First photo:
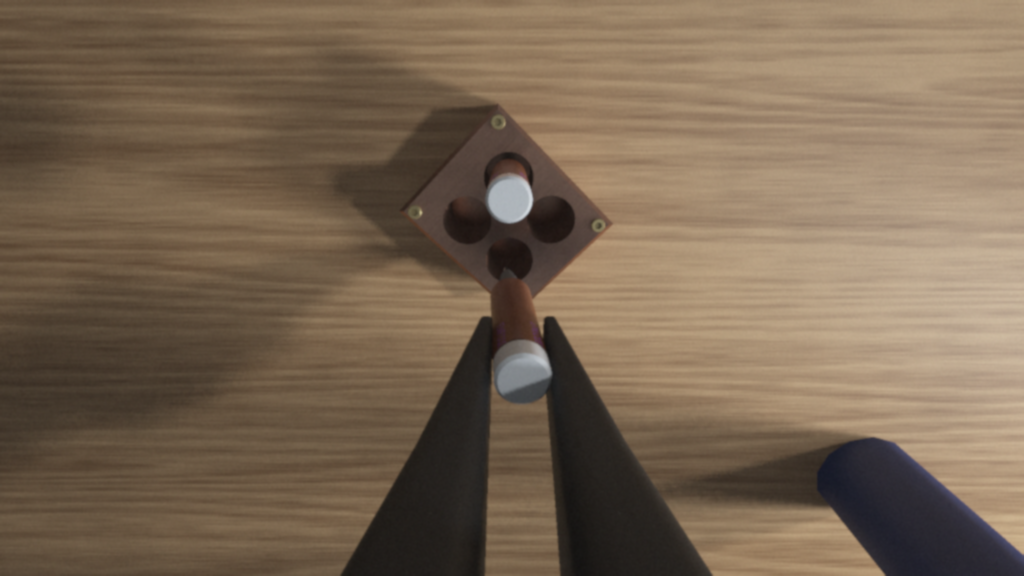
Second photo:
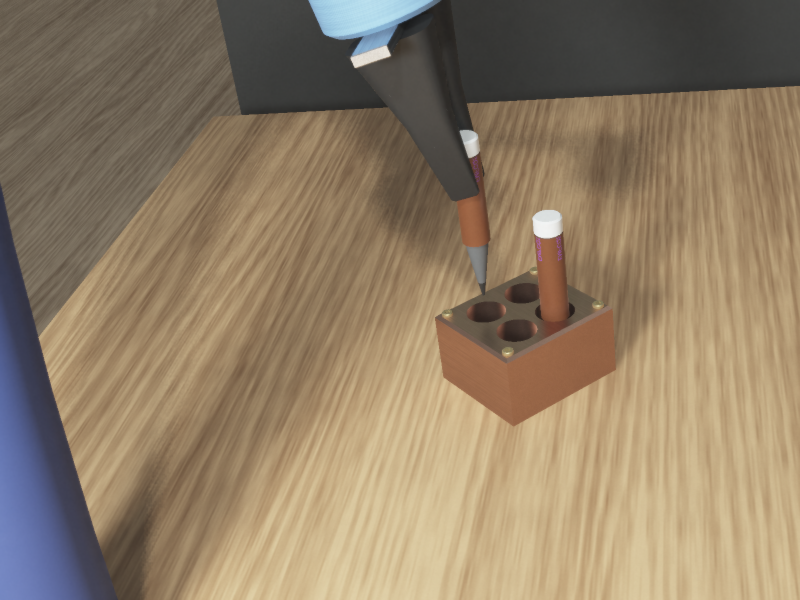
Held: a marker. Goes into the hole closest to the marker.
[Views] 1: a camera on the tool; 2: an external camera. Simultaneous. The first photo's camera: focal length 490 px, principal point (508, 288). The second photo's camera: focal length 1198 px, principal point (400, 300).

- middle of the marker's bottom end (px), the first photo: (506, 268)
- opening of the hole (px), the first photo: (509, 260)
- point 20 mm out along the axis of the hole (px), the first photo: (509, 273)
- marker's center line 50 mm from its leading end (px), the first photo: (512, 310)
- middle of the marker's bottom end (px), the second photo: (483, 294)
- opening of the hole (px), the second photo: (486, 311)
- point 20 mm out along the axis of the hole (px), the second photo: (482, 281)
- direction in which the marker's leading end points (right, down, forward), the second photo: [0.15, 0.82, 0.55]
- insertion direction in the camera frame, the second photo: [0.14, 0.85, 0.51]
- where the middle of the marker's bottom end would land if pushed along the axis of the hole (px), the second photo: (485, 310)
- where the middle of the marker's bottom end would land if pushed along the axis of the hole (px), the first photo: (506, 261)
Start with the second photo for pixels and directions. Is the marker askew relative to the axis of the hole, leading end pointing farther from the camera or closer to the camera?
farther
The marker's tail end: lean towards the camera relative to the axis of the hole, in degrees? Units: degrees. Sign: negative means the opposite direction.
3
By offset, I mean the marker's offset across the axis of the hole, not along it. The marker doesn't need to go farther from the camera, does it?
No, it doesn't.
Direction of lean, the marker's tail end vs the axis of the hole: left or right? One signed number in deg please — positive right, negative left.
-1
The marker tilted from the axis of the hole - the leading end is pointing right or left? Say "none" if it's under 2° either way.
none
